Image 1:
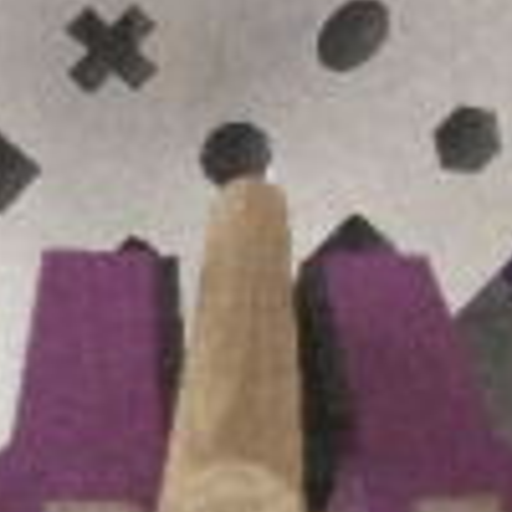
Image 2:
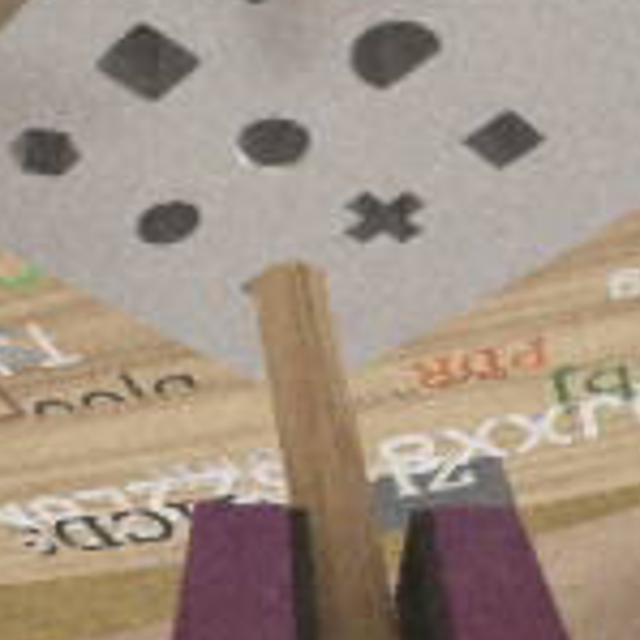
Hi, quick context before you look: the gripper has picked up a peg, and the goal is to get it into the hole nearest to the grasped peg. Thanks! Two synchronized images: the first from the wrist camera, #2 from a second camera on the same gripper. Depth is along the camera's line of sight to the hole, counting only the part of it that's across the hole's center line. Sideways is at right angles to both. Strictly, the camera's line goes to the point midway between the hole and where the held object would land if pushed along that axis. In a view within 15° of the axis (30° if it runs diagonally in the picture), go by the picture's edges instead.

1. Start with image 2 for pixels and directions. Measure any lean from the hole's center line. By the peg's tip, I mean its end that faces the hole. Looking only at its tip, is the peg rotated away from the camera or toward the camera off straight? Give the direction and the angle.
Toward the camera, 7°

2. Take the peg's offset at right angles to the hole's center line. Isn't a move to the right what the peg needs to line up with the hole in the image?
No

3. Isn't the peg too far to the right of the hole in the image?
Yes

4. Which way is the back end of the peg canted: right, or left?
It's canted right.

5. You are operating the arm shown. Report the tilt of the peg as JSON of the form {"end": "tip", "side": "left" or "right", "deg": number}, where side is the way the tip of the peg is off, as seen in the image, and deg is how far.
{"end": "tip", "side": "left", "deg": 8}

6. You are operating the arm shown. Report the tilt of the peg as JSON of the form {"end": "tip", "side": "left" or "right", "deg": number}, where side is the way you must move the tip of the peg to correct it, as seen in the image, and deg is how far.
{"end": "tip", "side": "right", "deg": 8}
